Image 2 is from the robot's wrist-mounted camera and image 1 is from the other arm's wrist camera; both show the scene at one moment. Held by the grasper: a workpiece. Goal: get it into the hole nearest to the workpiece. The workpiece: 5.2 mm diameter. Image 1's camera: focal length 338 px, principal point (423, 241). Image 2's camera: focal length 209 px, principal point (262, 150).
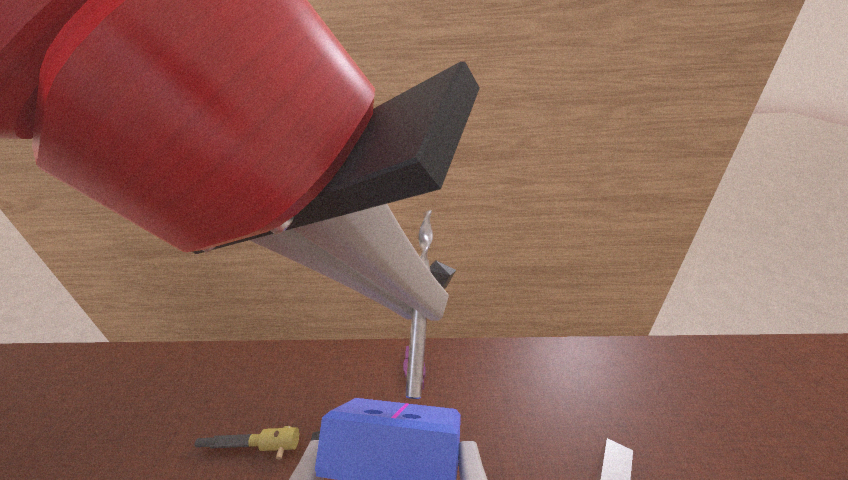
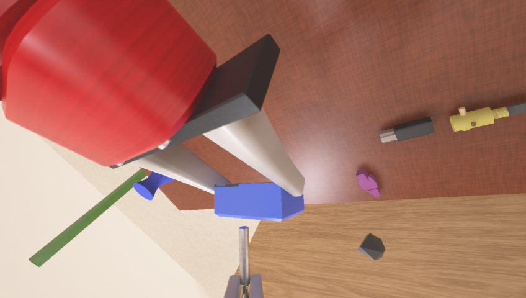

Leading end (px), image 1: (413, 397)
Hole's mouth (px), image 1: (411, 416)
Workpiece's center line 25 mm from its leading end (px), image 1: (419, 315)
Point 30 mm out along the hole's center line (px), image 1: (419, 315)
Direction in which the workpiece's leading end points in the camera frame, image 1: [-0.08, 0.96, -0.26]
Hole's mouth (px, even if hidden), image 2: (243, 216)
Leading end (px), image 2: (243, 226)
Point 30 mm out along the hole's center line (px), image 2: (245, 278)
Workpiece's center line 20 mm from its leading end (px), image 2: (244, 268)
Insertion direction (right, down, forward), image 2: [-0.04, -0.99, 0.13]
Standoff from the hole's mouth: 5 mm
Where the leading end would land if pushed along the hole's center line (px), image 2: (243, 216)
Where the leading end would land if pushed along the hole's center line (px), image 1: (411, 416)
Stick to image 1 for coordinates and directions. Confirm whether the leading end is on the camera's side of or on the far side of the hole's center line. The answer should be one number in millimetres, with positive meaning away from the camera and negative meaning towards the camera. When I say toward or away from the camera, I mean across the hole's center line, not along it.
0
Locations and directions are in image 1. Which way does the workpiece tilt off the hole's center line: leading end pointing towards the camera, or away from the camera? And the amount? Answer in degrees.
0°
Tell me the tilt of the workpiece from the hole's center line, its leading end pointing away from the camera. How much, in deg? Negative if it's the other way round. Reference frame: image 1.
0
